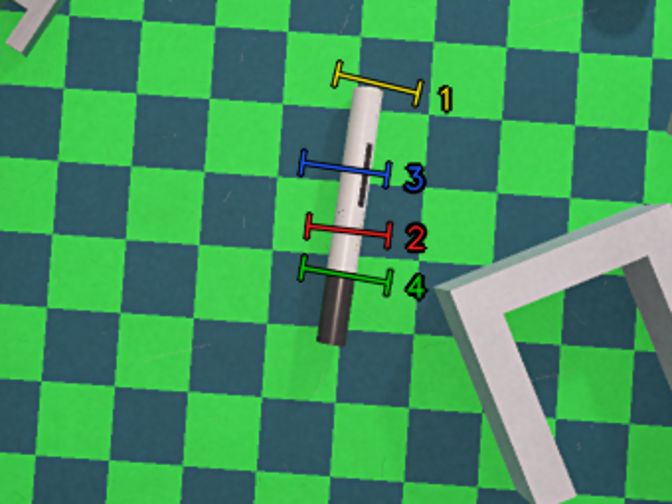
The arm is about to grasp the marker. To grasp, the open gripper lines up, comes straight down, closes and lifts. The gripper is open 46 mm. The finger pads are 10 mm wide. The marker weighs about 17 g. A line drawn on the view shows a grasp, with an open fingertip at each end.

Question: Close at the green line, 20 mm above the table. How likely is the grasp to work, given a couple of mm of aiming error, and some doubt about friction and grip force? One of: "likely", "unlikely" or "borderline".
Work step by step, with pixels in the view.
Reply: Open fingertips: (302, 267) and (388, 282)
Way in: clear.
Between the pads: nothing. They close 4 mm short of it.
Answer: unlikely
